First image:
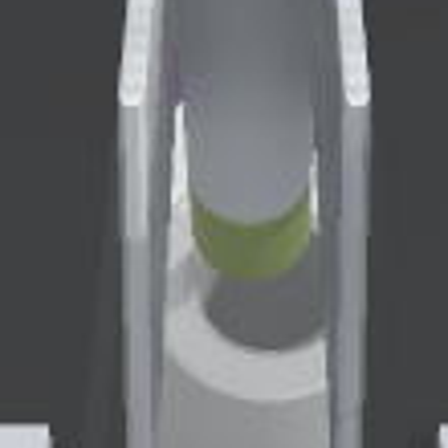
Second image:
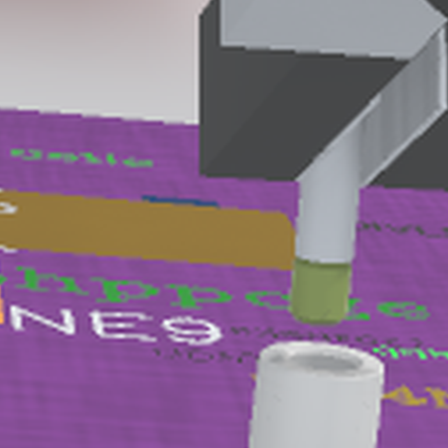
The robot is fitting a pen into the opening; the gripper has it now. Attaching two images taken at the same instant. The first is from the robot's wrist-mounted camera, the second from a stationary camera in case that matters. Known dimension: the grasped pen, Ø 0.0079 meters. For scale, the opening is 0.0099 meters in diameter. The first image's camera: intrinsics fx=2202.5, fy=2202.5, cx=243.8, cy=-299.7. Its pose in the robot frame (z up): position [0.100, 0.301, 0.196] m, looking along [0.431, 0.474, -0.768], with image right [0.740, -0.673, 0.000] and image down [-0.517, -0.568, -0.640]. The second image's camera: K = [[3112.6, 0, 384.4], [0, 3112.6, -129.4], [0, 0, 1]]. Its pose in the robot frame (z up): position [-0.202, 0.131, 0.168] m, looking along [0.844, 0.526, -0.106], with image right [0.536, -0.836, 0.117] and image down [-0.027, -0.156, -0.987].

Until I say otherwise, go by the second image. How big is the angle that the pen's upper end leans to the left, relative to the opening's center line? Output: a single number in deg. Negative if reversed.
+1
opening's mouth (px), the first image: (268, 276)
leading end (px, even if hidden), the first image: (251, 231)
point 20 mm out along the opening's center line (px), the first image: (271, 131)
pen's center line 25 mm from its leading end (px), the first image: (246, 27)
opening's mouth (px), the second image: (322, 358)
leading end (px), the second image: (317, 320)
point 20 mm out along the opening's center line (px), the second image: (339, 214)
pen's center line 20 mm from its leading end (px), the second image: (331, 174)
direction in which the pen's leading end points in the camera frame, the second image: [-0.10, 0.99, 0.10]
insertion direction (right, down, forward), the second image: [-0.12, 0.99, 0.11]
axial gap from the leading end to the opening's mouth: 5 mm
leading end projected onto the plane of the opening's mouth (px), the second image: (312, 356)
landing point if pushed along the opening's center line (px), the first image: (251, 265)
